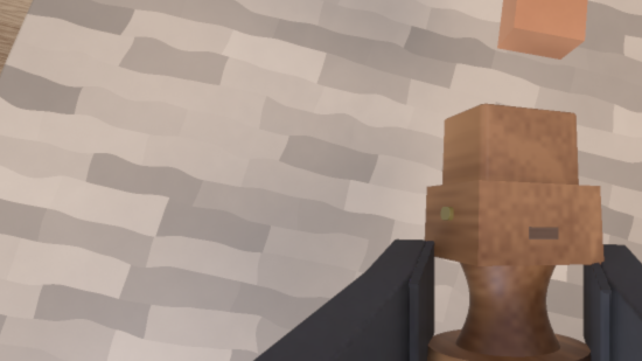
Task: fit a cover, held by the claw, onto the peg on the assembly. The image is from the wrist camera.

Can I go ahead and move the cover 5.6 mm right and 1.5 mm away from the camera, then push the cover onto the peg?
No. Tilt the cover's rear end 6° left, pivoting on its leading end. Twist it 13° counterclockwise, as seen from its rear end. Then make that move, and guide it straight on.
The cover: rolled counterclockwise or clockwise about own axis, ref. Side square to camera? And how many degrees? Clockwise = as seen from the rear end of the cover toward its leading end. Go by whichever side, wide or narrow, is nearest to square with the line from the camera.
27° clockwise
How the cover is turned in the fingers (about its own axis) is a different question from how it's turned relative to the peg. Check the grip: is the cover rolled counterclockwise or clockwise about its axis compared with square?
clockwise
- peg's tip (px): (538, 44)
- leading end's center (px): (507, 116)
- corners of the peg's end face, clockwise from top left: (513, 27), (584, 40), (560, 59), (497, 48)
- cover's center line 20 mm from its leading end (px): (507, 204)
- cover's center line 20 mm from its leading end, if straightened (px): (497, 203)
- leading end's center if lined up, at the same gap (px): (531, 120)
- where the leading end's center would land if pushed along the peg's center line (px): (516, 40)
